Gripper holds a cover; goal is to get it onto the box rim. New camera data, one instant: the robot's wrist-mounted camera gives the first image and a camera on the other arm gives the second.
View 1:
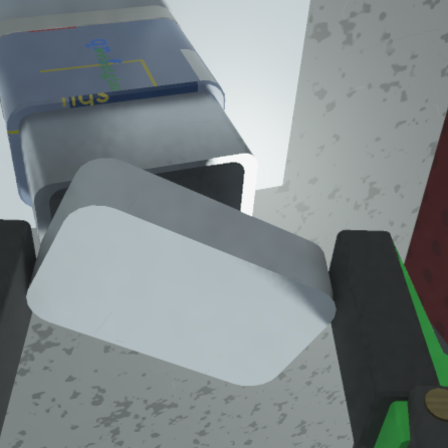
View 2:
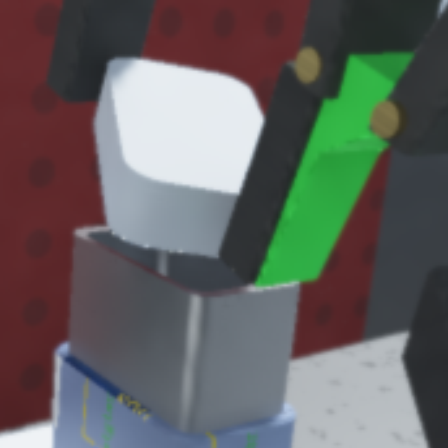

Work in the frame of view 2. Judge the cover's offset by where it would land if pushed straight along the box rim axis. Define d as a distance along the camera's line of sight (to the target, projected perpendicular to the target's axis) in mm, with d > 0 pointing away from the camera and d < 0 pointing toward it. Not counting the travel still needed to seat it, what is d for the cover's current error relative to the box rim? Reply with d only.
2
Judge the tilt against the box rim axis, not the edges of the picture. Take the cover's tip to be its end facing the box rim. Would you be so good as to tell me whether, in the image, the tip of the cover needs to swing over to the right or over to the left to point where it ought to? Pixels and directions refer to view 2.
It needs to swing 11° over to the right.
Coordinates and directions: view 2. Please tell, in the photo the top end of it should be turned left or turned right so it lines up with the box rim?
left
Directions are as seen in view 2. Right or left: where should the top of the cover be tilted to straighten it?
left
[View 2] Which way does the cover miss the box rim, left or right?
left
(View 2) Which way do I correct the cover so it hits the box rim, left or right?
right
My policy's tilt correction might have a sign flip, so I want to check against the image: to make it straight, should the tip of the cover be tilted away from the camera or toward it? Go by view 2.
The tip should be tilted toward the camera.
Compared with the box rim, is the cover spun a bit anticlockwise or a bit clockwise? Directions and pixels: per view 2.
clockwise
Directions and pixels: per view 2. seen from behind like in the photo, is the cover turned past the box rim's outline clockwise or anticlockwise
clockwise
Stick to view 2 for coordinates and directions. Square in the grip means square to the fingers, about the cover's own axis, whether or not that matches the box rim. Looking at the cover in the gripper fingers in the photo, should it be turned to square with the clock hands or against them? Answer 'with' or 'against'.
against
